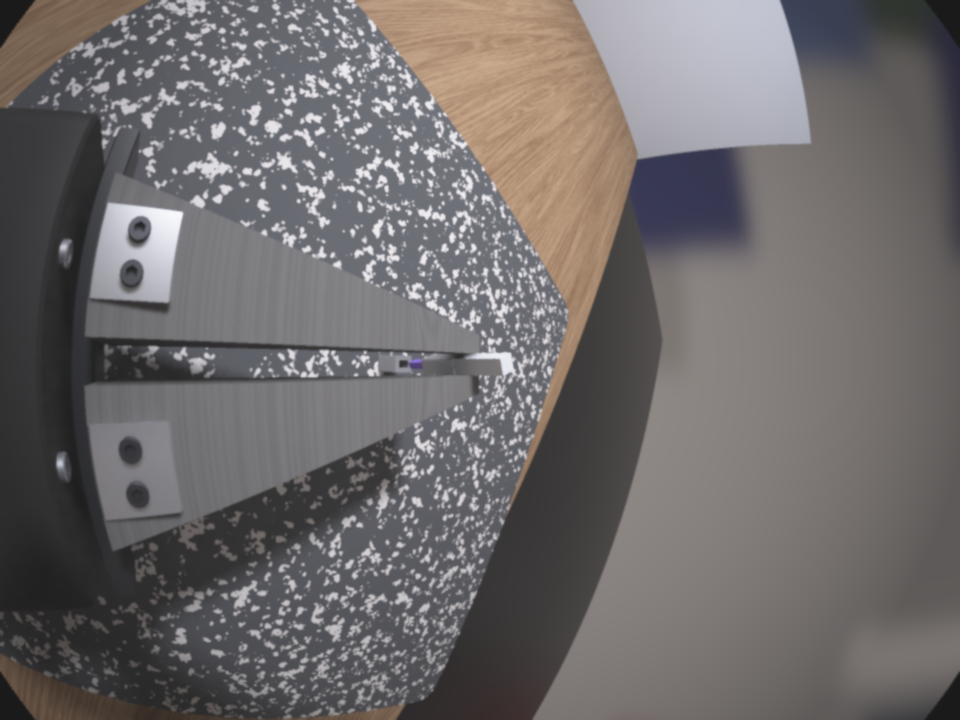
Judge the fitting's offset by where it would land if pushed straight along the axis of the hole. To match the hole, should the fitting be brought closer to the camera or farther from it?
Farther

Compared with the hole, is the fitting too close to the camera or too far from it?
Too close

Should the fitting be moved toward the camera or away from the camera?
away from the camera

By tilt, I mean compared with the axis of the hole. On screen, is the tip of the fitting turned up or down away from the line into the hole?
down

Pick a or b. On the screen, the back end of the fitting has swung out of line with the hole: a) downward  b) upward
b
